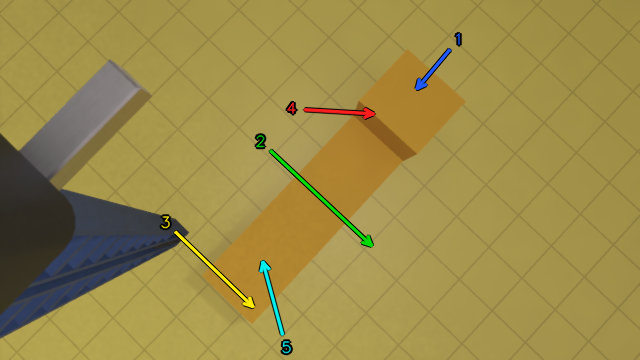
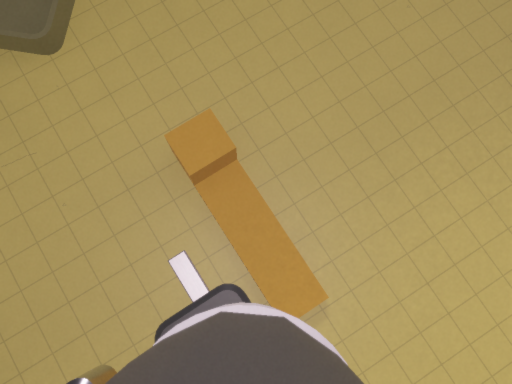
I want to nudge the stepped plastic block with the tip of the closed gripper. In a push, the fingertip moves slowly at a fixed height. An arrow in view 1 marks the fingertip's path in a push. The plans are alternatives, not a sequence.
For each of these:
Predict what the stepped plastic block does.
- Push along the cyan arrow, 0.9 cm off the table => It slides, and turns clockwise by about 15° (seen from above).
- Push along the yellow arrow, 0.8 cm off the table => It slides, and turns counterclockwise by about 20° (seen from above).
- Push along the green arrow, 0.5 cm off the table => It slides, and turns counterclockwise by about 50° (seen from above).
